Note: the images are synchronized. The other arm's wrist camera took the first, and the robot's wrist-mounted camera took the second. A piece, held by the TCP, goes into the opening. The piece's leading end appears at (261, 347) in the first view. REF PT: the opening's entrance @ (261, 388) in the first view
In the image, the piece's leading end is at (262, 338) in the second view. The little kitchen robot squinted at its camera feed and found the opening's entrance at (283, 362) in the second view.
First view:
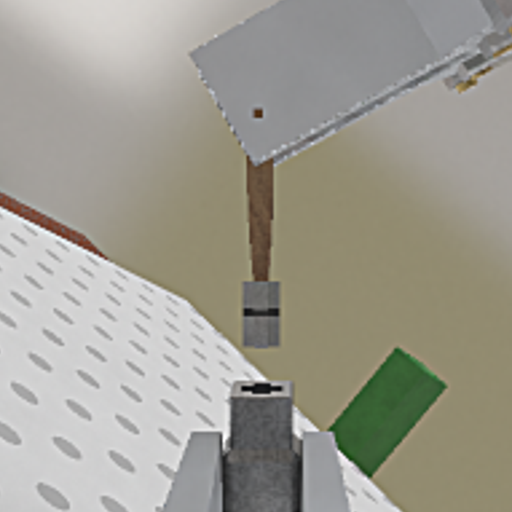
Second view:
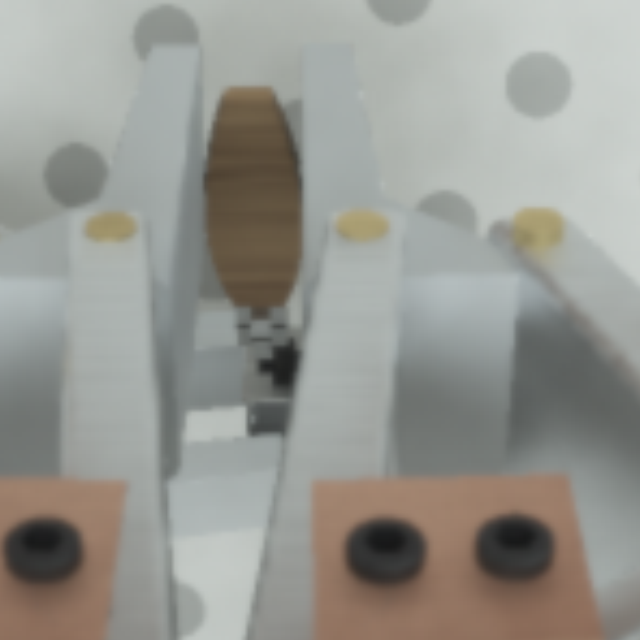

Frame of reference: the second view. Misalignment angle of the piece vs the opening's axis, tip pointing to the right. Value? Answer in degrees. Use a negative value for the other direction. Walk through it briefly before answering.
Tip at (262, 338)
50 mm back along its center line: (249, 128)
If it were straight, that would be at (180, 133)
The difference has a component of 66.4 px to the right
At about 9.36 px/mm, that's 66.4 / 9.36 = 7.1 mm
Its tail end leans asin(7.1 / 50) = 8° that way, so its tip points to the left
Final answer: -8
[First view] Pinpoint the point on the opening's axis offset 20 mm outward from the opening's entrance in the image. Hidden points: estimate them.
(260, 277)
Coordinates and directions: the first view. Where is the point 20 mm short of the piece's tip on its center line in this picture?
(260, 232)
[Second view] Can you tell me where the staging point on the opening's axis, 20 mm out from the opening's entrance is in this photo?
(257, 295)
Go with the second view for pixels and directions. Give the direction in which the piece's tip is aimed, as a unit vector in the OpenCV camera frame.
[0.01, 0.61, 0.79]
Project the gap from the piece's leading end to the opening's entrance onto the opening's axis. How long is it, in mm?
7.9 mm
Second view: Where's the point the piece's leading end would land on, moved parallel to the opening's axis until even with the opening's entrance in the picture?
(272, 364)
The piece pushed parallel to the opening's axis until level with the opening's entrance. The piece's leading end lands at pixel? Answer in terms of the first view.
(262, 390)
